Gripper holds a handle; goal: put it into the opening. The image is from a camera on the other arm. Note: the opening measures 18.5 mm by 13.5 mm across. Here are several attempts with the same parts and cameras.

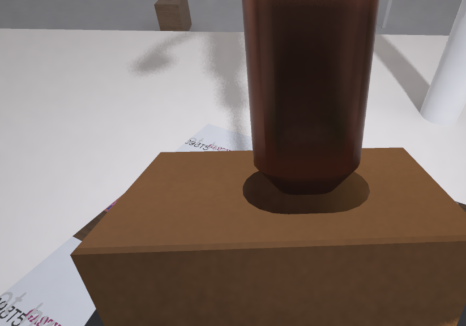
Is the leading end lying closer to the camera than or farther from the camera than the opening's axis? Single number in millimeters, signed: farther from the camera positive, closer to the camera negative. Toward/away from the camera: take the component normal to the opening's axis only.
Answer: 0.0

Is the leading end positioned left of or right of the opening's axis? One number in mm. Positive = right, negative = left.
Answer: 0.0

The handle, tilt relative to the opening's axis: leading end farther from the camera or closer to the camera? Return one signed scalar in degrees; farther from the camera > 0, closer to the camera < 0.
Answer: 0
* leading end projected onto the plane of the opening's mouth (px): (305, 185)

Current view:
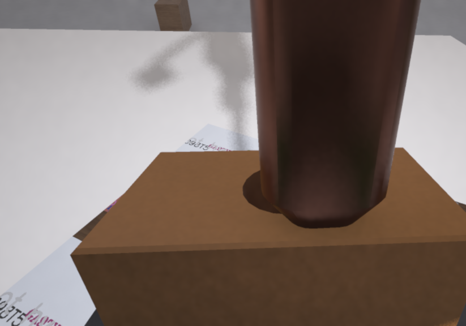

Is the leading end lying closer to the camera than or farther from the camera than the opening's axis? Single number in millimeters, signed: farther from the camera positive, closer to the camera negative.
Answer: -6.5

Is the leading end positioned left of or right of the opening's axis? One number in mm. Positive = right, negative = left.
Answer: 2.3

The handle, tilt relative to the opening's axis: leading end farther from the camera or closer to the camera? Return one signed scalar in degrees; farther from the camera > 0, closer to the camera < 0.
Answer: 0
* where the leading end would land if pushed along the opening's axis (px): (322, 213)

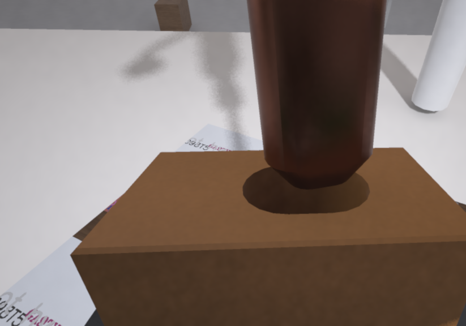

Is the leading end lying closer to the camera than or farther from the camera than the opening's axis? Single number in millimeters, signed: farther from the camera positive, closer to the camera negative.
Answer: -0.2

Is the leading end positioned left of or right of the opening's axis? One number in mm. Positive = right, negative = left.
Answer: 1.8

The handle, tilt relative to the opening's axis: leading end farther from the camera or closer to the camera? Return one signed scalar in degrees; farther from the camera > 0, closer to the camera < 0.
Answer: 2
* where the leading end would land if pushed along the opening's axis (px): (318, 186)

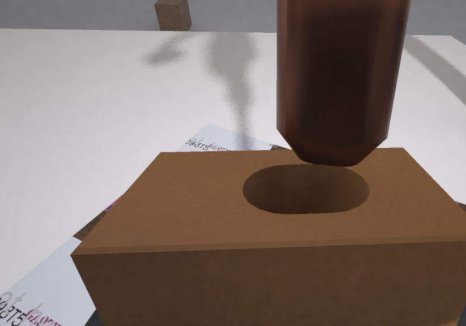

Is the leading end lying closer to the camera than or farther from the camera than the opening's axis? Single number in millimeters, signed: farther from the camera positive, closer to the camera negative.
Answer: 0.6

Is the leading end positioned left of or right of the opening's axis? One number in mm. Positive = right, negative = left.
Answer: 3.1

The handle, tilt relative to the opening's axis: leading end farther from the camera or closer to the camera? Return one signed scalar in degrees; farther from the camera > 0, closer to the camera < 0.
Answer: -3
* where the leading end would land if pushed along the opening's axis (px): (326, 184)

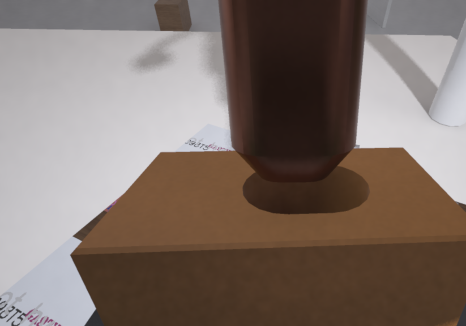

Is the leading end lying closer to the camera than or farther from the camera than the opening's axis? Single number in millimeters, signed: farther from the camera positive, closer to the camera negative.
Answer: -4.3

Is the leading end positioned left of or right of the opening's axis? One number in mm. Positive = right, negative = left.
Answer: -1.7

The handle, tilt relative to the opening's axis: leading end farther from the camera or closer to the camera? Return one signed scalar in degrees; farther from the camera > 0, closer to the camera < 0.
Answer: -5
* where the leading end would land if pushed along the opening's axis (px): (293, 202)

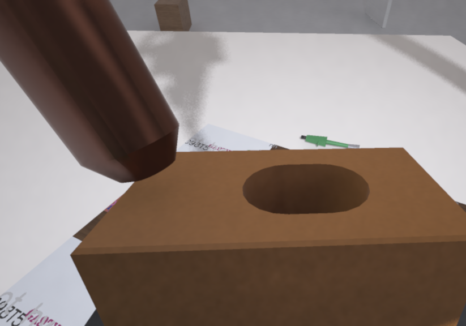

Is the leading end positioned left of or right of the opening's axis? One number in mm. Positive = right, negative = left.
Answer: -21.3

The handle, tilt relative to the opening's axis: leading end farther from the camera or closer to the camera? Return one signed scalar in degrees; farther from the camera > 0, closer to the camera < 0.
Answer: -7
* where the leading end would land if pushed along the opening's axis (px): (153, 192)
